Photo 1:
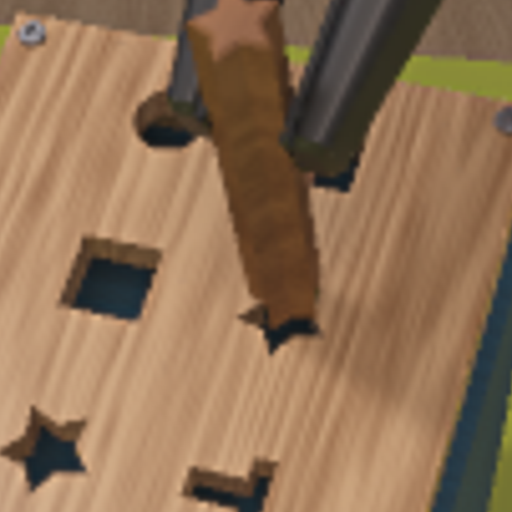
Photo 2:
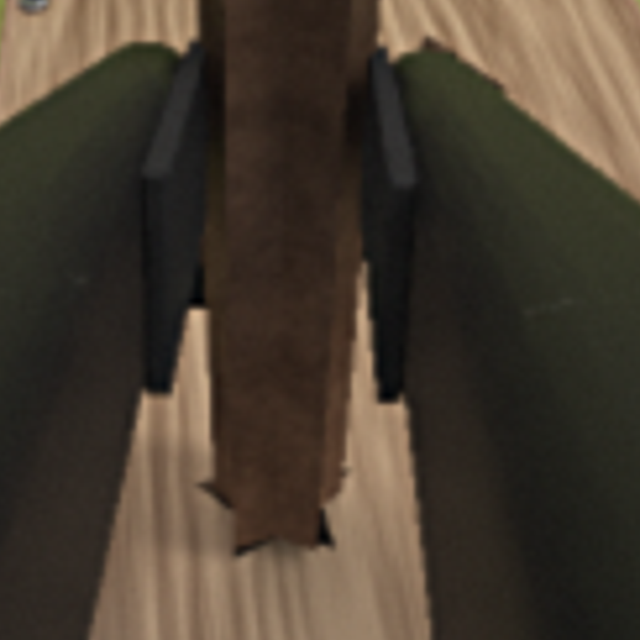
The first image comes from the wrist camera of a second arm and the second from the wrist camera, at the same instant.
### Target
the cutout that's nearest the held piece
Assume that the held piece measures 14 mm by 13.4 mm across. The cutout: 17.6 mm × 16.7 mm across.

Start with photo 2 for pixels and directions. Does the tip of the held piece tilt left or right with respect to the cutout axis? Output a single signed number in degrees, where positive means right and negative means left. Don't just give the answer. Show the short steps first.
Tip at (276, 509)
50 mm back along its center line: (285, 145)
If it were straight, that would be at (270, 154)
The difference has a component of 14.6 px right
At about 12.53 px/mm, that's 14.6 / 12.53 = 1.2 mm
Its rear end leans asin(1.2 / 50) = 1° that way, so its tip points left
Answer: -1

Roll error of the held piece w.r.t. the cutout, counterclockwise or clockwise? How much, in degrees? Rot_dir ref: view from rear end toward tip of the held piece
clockwise, 8°

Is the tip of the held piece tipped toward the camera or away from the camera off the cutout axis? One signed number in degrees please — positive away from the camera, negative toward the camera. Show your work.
If it were straight, the held piece would be seen about 34° from end-on
It's seen about 35° from end-on
Its rear end leans 35 - 34 = 1° away from the camera, so its tip points toward the camera
Answer: -1

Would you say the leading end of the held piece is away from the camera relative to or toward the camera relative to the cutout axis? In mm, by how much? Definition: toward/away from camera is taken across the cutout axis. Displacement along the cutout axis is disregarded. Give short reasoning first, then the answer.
Photo 2: tip at (276, 509), cutout at (277, 497)
Photo 1: tip at (288, 298), cutout at (283, 314)
Let g be the gap along the axis, d the offset away from photo 2's camera, and s the offset to the right in photo 2
s ≈ 0.0 mm
In photo 2 it looks -1.3 mm out along the axis: 0.56 g + 0.83 d = -1.3
In photo 1 it looks 2.7 mm out along the axis: 0.52 g - 0.75 d + 0.41 s = 2.7
Solving: g = 1.5 mm, d = -2.6 mm
Answer: toward, 2.6 mm
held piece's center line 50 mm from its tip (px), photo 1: (256, 136)
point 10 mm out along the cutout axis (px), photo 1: (279, 285)
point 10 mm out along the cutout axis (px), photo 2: (276, 444)
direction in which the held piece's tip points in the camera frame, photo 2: [-0.02, 0.82, 0.58]
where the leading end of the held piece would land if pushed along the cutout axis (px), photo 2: (277, 516)
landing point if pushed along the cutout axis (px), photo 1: (289, 303)
